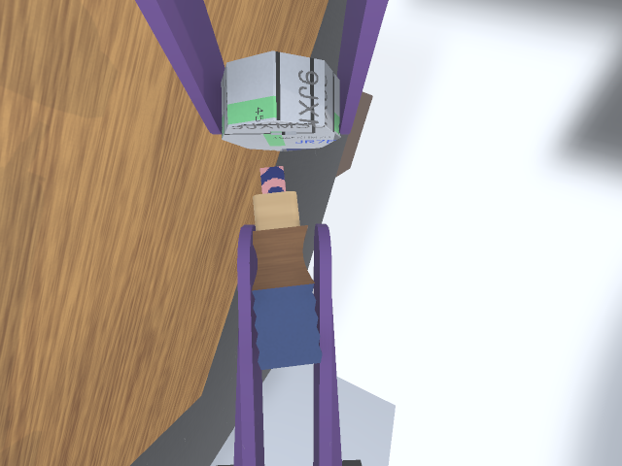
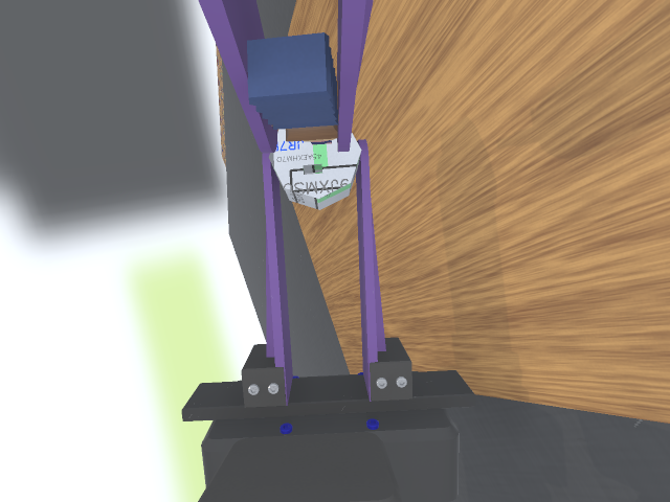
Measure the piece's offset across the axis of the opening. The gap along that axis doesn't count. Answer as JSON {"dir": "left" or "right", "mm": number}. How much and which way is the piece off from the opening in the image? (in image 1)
{"dir": "left", "mm": 3.3}
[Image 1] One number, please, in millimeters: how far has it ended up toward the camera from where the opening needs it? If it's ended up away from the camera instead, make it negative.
-7.5 mm
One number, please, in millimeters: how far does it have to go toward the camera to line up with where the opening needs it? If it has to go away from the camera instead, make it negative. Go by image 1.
+7.5 mm
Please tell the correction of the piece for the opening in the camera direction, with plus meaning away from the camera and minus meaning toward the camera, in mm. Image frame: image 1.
-7.5 mm
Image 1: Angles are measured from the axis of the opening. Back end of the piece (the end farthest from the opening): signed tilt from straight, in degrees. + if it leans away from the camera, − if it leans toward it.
-12°
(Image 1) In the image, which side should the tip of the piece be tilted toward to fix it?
Right
